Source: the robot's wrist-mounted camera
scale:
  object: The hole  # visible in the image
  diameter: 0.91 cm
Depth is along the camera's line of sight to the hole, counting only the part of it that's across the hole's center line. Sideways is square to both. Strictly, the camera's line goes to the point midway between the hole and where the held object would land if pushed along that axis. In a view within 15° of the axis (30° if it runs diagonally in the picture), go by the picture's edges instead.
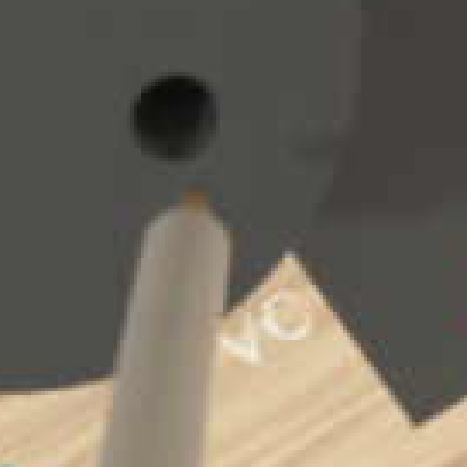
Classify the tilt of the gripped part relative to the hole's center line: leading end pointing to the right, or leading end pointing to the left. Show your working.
Leading end at [195, 190]
30 mm back along its center line: [171, 339]
If it were straight, that would be at [240, 319]
The difference has a component of 72.4 px to the left
At about 12.52 px/mm, that's 72.4 / 12.52 = 5.8 mm
Its back end leans asin(5.8 / 30) = 11° that way, so its leading end points to the right
Answer: right

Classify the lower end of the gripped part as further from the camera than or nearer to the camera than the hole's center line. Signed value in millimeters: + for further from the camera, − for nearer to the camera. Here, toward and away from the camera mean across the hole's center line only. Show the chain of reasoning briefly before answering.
Leading end at [195, 190], hole at [176, 119]
Gap along the axis ≈ 10.5 mm
Pushed straight in, it lands at [183, 155]
Its miss has a component of 36.3 px further from the camera
Scale that way ≈ 9.29 px/mm
Offset = 36.3 / 9.29 = 3.9 mm
Answer: 3.9

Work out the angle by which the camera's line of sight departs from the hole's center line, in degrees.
19

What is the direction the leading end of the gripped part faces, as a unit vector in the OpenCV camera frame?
[0.17, -0.54, 0.82]

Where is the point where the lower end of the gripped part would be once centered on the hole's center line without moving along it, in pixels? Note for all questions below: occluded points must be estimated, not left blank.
[187, 152]
